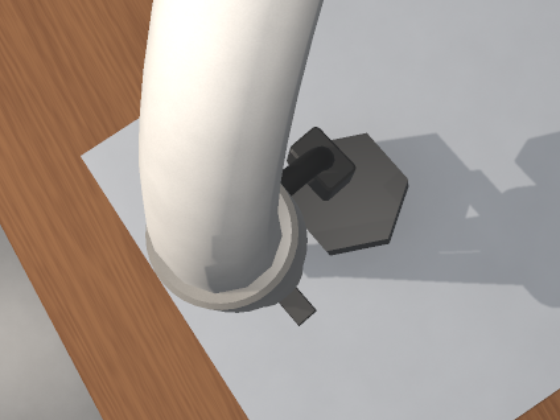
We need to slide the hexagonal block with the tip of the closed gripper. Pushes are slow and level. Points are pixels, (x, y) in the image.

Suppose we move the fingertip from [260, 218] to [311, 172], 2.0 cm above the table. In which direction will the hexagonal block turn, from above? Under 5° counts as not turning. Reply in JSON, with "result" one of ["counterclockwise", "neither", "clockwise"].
{"result": "clockwise"}
